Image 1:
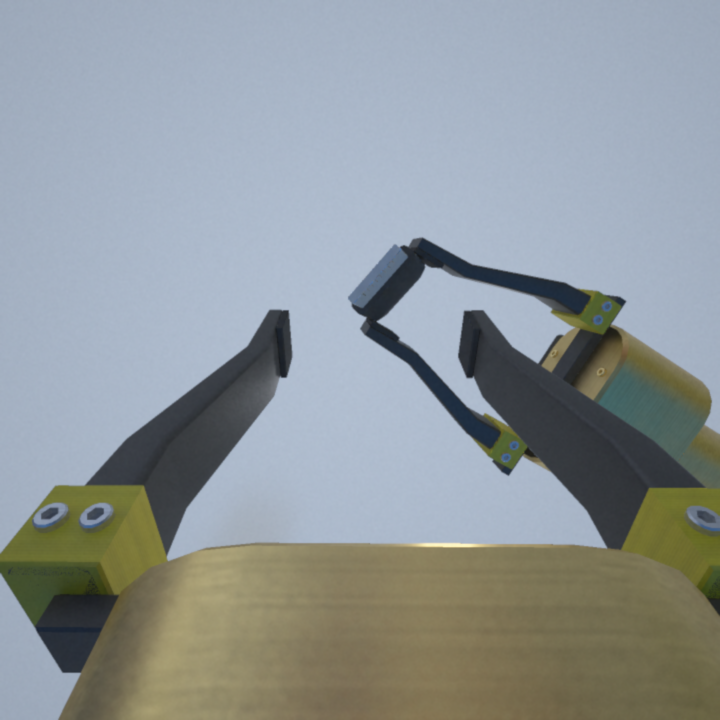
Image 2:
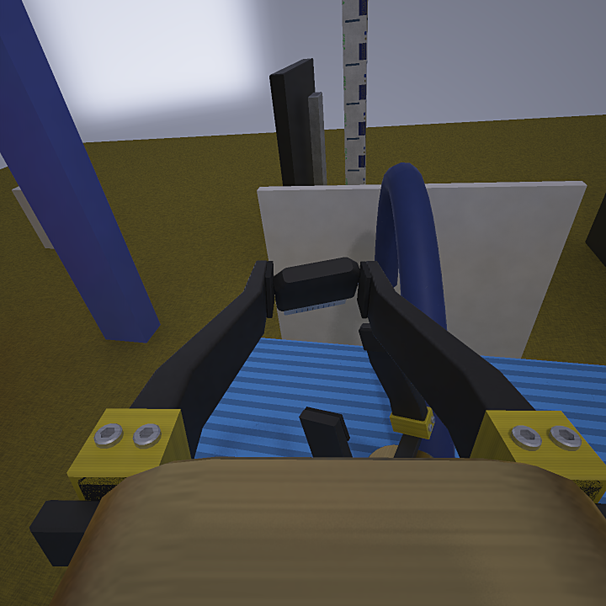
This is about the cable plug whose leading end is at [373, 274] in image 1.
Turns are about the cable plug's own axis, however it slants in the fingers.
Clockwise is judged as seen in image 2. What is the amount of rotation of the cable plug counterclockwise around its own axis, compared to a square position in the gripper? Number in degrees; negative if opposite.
12
